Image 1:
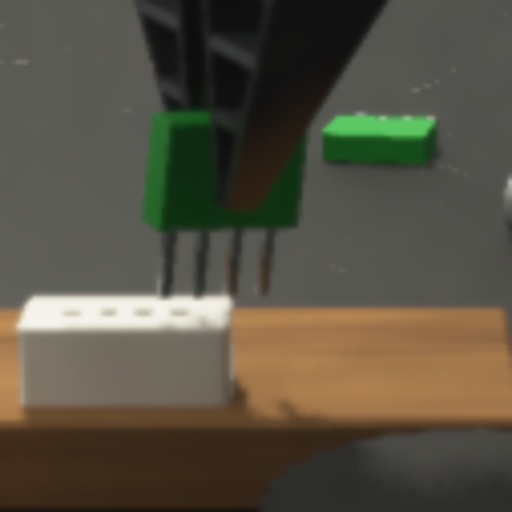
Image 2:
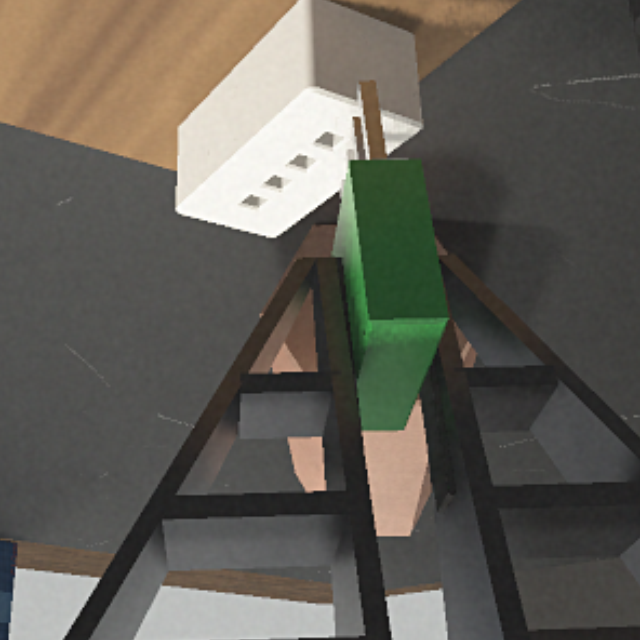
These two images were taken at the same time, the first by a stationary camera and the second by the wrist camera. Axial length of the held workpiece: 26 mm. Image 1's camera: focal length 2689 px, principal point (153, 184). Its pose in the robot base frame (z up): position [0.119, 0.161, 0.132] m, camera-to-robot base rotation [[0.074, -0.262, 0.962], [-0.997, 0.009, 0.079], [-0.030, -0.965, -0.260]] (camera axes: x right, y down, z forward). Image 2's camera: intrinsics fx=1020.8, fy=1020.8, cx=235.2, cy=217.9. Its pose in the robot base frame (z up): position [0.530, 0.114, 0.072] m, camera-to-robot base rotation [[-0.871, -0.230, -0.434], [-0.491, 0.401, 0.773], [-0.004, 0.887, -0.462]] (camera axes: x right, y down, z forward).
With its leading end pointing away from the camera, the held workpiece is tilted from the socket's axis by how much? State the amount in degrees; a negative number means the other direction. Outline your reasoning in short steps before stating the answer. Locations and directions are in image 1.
Leading end at (212, 297)
10 mm back along its center line: (219, 229)
If it were straight, that would be at (211, 229)
The difference has a component of 0.2 px farther from the camera
At about 1.98 px/mm, that's 0.2 / 1.98 = 0.1 mm
Its rear end leans asin(0.1 / 10) = 1° that way, so its leading end points closer to the camera
Final answer: -1
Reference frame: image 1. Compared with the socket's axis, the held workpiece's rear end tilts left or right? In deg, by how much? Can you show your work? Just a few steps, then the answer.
Leading end at (212, 297)
10 mm back along its center line: (219, 229)
If it were straight, that would be at (211, 229)
The difference has a component of 8.8 px right
At about 7.18 px/mm, that's 8.8 / 7.18 = 1.2 mm
Its rear end leans asin(1.2 / 10) = 7° that way, so its leading end points left
Final answer: 7 degrees right
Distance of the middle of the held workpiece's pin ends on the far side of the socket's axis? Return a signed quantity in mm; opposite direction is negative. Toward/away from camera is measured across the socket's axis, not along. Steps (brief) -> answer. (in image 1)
Image 1: leading end at (212, 297), socket at (125, 312)
Image 2: leading end at (356, 138), socket at (290, 174)
Let g be the gap along the axis, d the offset away from image 1's camera, and s the offset to the right in image 1
s ≈ 12.3 mm
In image 1 it looks 1.7 mm out along the axis: 0.95 g + 0.31 d - 0.01 s = 1.7
In image 2 it looks 6.5 mm across the axis (right is positive): -0.88 d + 0.48 s = 6.5
Solving: g = 2.1 mm, d = -0.7 mm
Final answer: -0.7
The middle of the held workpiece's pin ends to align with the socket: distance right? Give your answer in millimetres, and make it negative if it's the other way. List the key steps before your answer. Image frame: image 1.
Leading end at (212, 297), socket at (125, 312)
Gap along the axis ≈ 2.1 mm
Pushed straight in, it lands at (213, 311)
Its miss has a component of 87.2 px right
Scale that way ≈ 7.11 px/mm
Offset = 87.2 / 7.11 = 12.3 mm
Final answer: -12.3
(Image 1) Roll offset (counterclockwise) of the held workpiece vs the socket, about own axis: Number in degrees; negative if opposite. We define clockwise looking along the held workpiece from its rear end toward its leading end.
+28
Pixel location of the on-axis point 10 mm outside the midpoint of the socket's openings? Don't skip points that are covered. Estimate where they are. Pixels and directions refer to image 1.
(123, 244)
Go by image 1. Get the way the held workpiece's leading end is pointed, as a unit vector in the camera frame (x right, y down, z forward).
[-0.09, 0.96, 0.25]
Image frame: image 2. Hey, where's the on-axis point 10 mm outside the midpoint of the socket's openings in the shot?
(292, 257)
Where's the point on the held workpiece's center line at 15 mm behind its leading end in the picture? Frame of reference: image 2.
(373, 268)
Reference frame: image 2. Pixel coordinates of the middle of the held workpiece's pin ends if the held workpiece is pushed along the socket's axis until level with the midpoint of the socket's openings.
(355, 119)
